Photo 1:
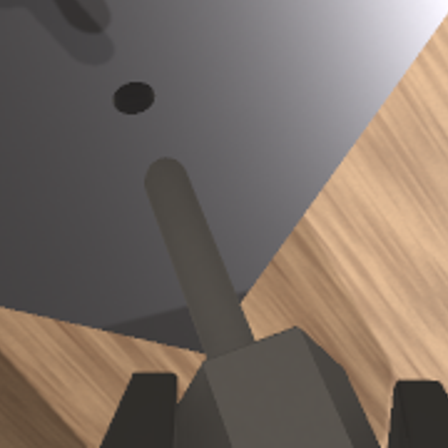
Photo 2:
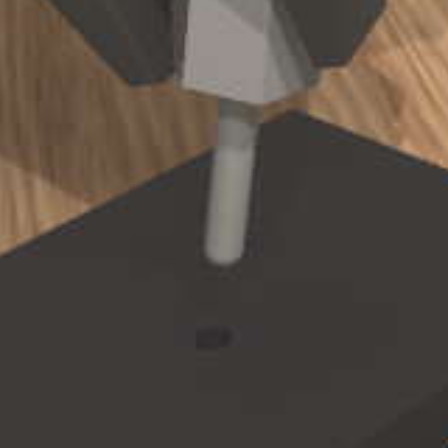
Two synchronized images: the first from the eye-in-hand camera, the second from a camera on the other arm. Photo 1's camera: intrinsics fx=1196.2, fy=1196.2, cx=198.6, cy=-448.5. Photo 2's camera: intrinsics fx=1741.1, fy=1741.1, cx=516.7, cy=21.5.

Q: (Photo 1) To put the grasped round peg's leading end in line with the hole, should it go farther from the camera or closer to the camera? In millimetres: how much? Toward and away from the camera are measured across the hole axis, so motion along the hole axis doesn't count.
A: 0.9 mm farther
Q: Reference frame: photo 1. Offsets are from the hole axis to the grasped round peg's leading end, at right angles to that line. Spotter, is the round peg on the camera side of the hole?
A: Yes
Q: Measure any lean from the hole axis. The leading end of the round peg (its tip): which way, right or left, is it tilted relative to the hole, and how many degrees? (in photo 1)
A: Left, 11°
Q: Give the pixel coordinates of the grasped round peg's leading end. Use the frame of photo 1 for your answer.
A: [159, 165]
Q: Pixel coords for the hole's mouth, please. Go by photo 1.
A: [133, 98]
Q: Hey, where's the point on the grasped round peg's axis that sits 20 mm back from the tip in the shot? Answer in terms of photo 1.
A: [219, 320]
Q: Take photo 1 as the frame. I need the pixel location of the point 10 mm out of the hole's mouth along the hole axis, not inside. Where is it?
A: [141, 165]
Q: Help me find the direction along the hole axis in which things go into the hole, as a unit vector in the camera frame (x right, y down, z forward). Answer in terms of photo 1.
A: [-0.14, -0.37, 0.92]
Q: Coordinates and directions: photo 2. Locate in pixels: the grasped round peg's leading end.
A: [222, 262]
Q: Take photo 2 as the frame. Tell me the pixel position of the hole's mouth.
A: [213, 338]
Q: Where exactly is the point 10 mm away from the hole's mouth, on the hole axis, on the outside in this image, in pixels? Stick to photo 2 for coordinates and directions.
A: [205, 273]
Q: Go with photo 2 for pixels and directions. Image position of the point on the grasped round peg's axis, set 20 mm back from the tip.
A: [236, 128]
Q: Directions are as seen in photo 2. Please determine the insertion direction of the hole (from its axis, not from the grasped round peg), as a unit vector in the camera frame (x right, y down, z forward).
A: [0.03, 0.91, 0.41]
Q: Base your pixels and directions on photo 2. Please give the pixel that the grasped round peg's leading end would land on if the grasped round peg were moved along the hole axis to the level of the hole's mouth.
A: [230, 335]
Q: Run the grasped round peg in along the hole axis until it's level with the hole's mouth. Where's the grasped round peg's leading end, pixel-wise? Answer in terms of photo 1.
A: [149, 89]
